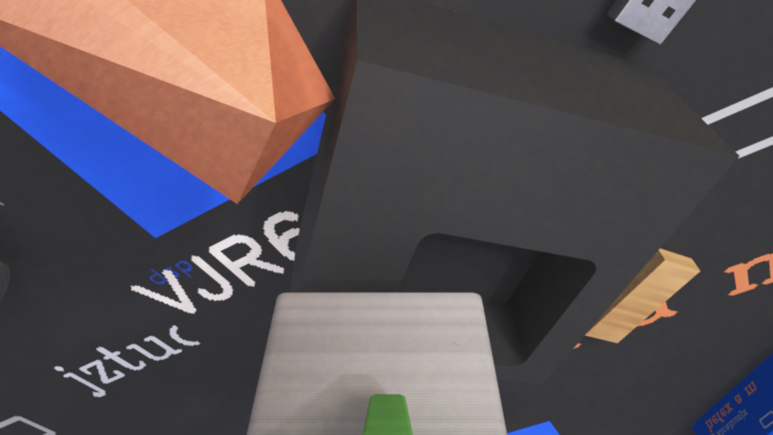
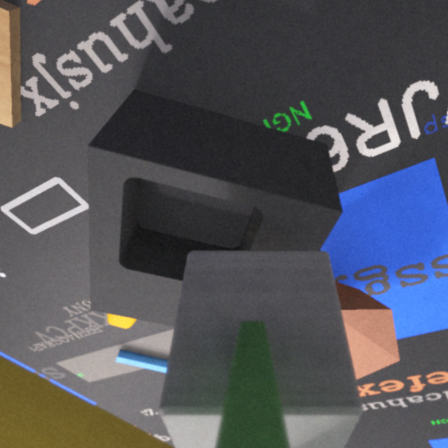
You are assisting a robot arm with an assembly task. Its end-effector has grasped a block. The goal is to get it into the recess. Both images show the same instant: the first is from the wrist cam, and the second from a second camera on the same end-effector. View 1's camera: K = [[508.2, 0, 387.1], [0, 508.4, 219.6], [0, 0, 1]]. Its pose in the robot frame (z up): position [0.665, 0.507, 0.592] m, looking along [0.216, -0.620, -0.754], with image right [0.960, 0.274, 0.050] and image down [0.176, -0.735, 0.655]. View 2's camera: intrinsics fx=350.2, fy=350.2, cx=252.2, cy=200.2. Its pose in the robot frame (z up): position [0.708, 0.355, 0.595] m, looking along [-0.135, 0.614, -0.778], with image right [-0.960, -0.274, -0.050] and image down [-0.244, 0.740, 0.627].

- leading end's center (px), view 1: (380, 350)
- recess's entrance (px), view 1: (479, 309)
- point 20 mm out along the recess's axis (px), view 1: (499, 395)
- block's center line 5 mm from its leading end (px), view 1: (379, 374)
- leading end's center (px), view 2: (257, 290)
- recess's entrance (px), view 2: (185, 241)
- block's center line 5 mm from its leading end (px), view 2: (258, 306)
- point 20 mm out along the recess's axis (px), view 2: (169, 299)
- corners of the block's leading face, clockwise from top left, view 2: (191, 250), (325, 250), (310, 322), (203, 322)
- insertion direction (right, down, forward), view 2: [0.05, -0.63, 0.78]
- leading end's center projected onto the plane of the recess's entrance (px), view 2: (259, 255)
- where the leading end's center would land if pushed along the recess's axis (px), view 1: (377, 298)
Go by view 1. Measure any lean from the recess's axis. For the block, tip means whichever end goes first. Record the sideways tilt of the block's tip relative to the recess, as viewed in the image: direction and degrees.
Right, 2.7°
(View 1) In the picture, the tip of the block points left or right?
right
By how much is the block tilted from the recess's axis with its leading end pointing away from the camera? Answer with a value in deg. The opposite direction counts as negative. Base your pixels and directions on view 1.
1.4
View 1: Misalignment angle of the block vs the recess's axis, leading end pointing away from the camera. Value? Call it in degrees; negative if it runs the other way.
1.4
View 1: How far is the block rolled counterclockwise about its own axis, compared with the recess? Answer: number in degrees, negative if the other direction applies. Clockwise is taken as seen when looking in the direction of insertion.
15.9
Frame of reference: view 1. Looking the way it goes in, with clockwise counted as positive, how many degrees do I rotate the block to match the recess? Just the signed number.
+15.9
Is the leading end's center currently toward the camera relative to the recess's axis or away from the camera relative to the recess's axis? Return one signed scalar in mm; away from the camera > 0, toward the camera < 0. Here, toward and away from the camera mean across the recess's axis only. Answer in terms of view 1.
-8.0
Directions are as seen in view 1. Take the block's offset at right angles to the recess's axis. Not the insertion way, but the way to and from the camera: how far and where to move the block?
8.0 mm farther from the camera
